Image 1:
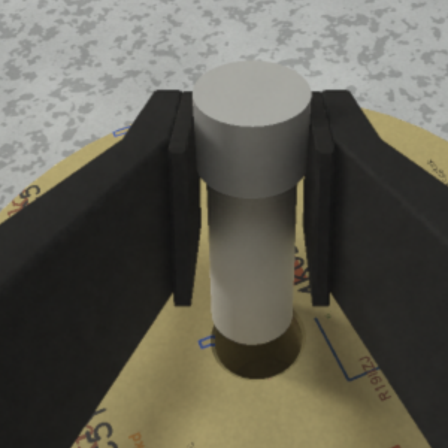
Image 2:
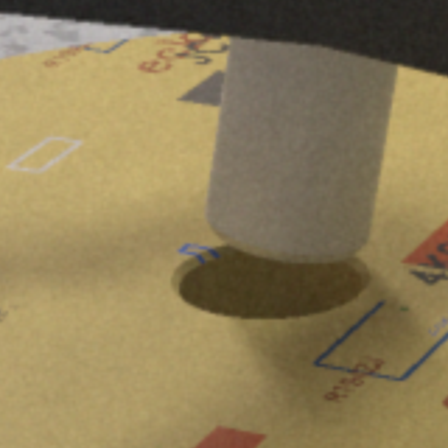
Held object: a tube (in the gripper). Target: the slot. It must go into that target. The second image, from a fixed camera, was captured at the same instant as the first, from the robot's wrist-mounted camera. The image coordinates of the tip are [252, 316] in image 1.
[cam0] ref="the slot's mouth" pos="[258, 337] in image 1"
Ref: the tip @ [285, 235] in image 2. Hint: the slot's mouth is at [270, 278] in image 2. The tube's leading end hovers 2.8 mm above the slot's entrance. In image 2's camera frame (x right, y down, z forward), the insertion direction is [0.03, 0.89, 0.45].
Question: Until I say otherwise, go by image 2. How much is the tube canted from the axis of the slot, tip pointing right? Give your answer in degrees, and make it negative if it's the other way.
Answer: -10
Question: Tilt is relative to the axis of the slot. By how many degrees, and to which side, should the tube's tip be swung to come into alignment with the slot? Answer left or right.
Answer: 10 degrees, right
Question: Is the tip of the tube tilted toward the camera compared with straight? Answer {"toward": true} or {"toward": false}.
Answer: {"toward": true}
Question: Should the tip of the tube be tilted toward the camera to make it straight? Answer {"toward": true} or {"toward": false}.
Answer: {"toward": false}
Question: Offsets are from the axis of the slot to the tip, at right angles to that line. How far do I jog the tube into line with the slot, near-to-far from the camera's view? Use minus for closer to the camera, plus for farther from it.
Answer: -2.2 mm
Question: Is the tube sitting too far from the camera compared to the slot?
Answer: Yes
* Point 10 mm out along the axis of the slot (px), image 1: [253, 304]
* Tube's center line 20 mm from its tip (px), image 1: [252, 228]
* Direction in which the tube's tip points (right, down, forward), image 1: [0.00, 0.80, 0.59]
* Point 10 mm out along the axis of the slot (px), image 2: [267, 163]
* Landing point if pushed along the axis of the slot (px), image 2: [286, 267]
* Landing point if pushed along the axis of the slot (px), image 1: [253, 325]
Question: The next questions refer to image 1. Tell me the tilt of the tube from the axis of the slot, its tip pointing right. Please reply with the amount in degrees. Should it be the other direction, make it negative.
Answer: -6
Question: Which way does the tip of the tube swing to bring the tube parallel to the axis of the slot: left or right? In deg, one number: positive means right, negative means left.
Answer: +6
